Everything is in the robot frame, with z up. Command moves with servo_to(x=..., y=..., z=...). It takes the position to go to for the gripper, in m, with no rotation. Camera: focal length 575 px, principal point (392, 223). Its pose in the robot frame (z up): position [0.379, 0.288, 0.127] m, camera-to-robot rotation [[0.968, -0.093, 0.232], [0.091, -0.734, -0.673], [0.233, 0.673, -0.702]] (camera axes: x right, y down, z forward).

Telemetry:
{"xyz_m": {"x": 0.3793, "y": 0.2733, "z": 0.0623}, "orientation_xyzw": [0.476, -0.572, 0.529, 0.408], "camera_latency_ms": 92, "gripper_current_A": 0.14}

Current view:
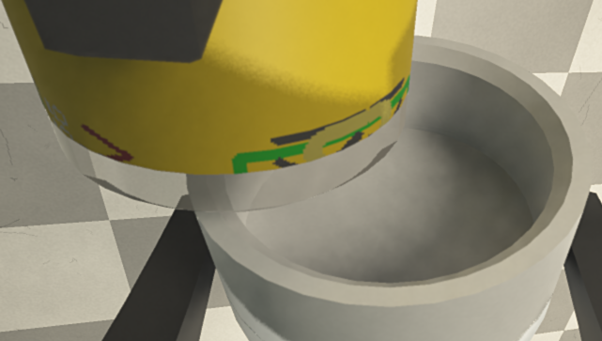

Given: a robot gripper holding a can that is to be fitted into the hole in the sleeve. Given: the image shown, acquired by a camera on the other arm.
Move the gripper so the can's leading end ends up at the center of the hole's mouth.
servo_to(x=0.3981, y=0.2699, z=0.0651)
